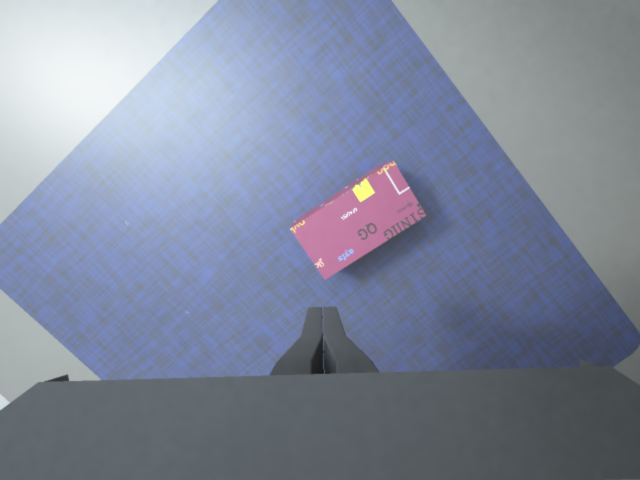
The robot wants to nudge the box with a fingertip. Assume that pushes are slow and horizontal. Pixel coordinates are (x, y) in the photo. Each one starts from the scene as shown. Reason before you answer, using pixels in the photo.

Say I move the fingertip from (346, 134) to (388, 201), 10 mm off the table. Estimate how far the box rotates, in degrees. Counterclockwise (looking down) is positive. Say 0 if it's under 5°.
Center of mass: (354, 218)
Looking along the push, its line passes 28 mm left of the center of mass.
Pushing on the left turns it clockwise.
Answer: -42

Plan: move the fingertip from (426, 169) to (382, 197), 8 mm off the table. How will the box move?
Center of mass: (354, 218)
The line of the push goes through the center of mass.
That leaves almost no lever to turn it.
Answer: It slides along with almost no turn.
